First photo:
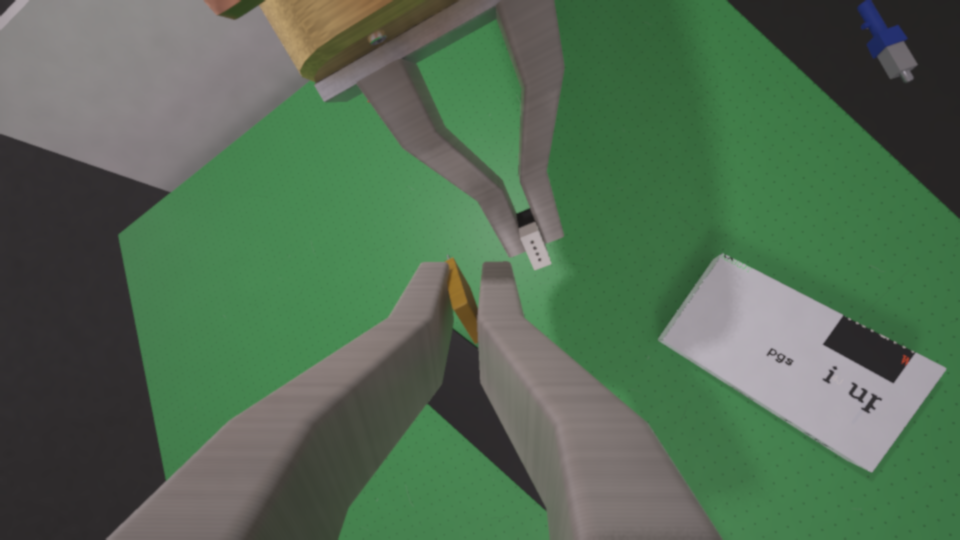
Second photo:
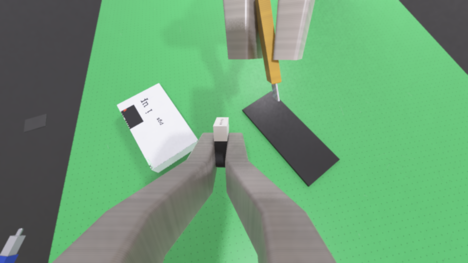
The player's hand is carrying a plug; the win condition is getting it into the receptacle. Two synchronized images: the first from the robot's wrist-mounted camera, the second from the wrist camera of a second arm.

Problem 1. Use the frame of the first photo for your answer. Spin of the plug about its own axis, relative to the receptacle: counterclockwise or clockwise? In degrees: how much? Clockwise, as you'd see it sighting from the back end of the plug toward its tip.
0°
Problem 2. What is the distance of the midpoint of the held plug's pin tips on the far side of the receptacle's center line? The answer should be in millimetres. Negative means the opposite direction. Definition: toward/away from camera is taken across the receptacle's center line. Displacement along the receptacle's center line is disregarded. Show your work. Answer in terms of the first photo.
The first photo: tip at x=453, y=265, receptacle at x=536, y=251
The second photo: tip at x=276, y=98, receptacle at x=221, y=121
Let g be the gap along the axis, d the offset away from the first photo's camera, and s the offset to the right in the first photo
s ≈ -27.3 mm
In the first photo it looks -1.8 mm out along the axis: 0.48 g + 0.86 d + 0.21 s = -1.8
In the second photo it looks 8.4 mm out along the axis: 0.95 g + 0.27 d + 0.14 s = 8.4
Solving: g = 13.7 mm, d = -3.1 mm
So: -3.1
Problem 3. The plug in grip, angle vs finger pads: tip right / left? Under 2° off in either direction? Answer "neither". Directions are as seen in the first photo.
left
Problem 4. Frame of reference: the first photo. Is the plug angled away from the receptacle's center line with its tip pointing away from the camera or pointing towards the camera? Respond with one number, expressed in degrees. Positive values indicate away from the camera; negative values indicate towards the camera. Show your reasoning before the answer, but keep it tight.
Tip at x=453, y=265
30 mm back along its center line: x=468, y=314
If it were straight, that would be at x=442, y=328
The difference has a component of 10.8 px towards the camera
At about 3.32 px/mm, that's 10.8 / 3.32 = 3.3 mm
Its back end leans asin(3.3 / 30) = 6° that way, so its tip points away from the camera
So: +6
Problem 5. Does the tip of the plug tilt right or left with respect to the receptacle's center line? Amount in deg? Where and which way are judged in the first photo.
left, 12°
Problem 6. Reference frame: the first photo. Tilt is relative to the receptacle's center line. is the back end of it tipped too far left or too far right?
right
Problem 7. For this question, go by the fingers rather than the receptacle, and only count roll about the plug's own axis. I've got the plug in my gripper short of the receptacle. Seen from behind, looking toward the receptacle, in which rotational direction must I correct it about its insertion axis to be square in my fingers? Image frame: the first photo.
Clockwise
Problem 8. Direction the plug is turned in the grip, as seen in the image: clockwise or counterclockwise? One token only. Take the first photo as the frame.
counterclockwise
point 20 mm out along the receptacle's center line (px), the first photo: x=543, y=281
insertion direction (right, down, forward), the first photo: [0.00, -0.53, 0.85]
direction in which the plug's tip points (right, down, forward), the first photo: [-0.21, -0.41, 0.89]
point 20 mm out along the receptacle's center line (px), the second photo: x=219, y=80
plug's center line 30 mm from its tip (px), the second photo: x=262, y=12
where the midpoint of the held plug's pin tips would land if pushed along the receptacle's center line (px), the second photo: x=273, y=130
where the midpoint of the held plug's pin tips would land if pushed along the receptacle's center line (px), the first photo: x=457, y=246
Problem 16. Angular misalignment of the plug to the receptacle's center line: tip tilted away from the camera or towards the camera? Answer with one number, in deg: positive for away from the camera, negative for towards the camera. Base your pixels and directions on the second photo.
+2
